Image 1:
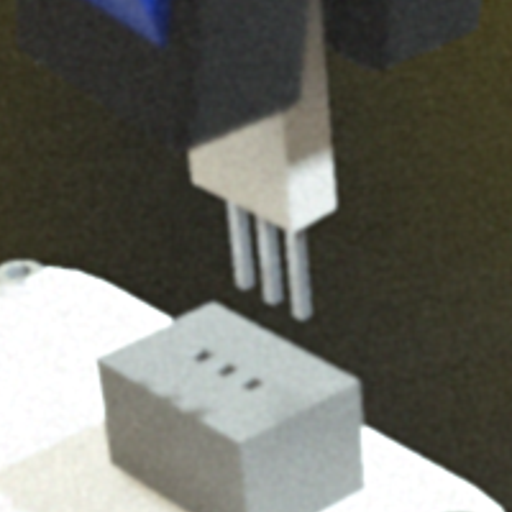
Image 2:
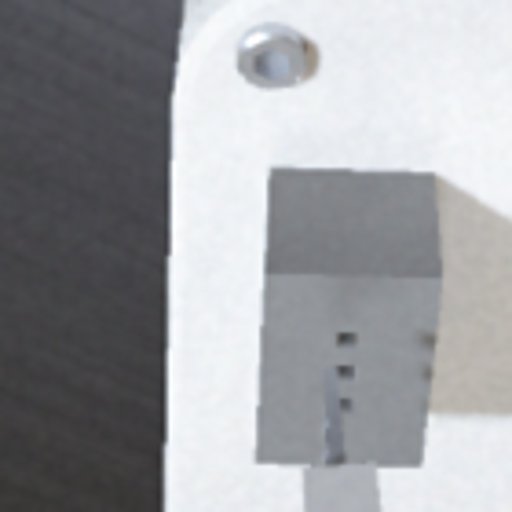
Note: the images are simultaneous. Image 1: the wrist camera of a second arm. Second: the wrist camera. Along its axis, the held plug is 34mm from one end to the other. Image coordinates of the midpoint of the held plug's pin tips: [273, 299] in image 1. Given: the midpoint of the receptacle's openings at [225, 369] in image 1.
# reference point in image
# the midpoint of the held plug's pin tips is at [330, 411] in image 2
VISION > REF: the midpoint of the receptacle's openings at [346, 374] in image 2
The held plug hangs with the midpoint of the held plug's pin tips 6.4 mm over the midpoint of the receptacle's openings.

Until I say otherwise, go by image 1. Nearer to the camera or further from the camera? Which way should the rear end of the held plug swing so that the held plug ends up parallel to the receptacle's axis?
further

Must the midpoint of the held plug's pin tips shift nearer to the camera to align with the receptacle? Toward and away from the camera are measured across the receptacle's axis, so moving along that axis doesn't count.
no

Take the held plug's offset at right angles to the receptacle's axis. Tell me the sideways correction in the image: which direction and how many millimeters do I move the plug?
Left, 3.5 mm

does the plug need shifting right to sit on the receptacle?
no

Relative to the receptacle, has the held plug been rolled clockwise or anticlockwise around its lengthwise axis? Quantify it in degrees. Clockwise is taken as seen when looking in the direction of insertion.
4 deg anticlockwise

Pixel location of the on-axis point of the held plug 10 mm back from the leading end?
[260, 161]

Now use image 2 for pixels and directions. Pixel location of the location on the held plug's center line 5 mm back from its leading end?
[336, 488]

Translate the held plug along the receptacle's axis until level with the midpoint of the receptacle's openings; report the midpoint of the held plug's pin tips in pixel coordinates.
[330, 317]

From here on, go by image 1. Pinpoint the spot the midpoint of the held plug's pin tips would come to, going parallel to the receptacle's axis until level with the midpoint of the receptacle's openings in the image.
[282, 386]

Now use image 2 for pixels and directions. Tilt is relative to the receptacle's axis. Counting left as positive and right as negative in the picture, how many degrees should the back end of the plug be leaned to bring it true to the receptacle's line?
3°

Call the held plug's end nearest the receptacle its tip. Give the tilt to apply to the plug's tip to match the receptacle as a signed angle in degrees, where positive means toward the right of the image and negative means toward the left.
+3°
